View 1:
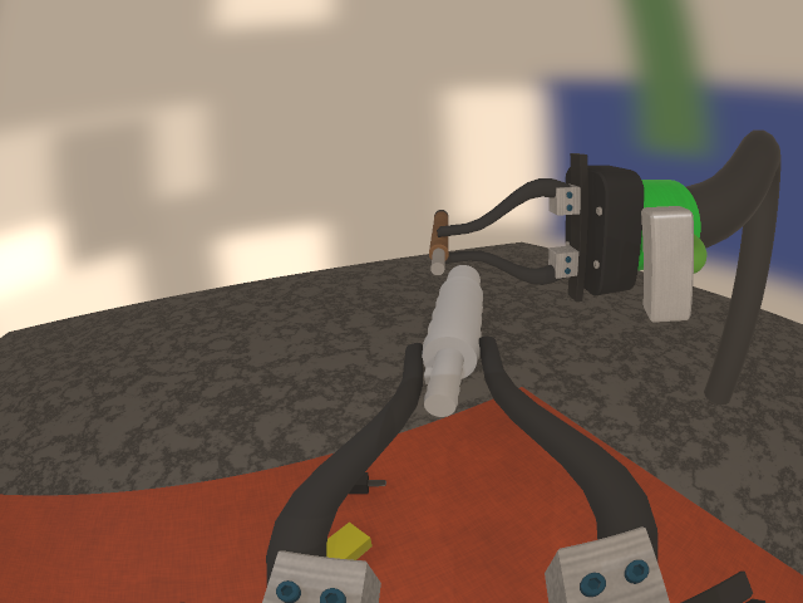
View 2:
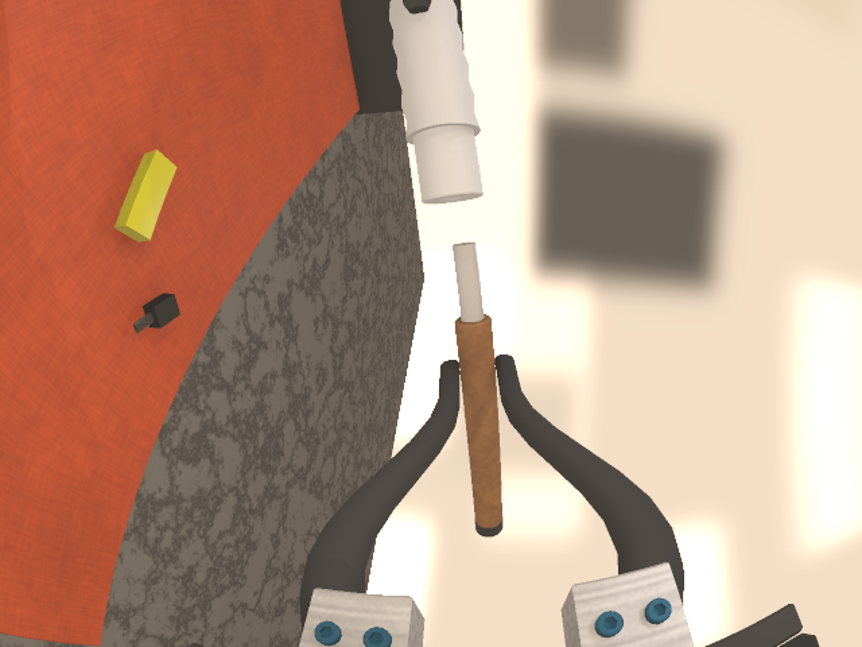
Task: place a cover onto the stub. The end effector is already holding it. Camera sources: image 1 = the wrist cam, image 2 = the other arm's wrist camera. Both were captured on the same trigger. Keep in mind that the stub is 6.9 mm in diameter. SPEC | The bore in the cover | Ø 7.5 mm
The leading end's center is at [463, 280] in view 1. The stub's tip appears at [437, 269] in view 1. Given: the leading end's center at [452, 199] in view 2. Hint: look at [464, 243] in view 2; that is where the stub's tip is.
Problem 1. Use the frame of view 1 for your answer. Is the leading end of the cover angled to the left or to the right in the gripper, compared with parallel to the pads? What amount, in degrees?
9° right
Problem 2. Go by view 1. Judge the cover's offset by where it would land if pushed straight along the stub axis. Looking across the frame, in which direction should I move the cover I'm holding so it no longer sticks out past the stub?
To the left.
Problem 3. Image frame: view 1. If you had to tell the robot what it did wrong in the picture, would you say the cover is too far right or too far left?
I'd say it's too far right.
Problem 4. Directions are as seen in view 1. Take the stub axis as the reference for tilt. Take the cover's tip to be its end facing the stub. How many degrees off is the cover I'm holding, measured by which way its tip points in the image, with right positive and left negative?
6°
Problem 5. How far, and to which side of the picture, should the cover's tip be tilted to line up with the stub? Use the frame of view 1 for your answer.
6° to the left
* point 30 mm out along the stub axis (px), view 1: [435, 295]
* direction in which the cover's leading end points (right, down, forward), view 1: [0.24, -0.45, 0.86]
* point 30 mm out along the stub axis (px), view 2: [450, 140]
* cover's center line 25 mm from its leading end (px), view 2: [438, 106]
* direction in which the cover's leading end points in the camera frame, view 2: [0.13, 0.97, 0.18]
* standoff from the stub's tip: 12.9 mm
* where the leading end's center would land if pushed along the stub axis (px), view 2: [459, 249]
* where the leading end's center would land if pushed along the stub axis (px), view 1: [462, 269]
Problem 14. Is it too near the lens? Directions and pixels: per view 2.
Yes
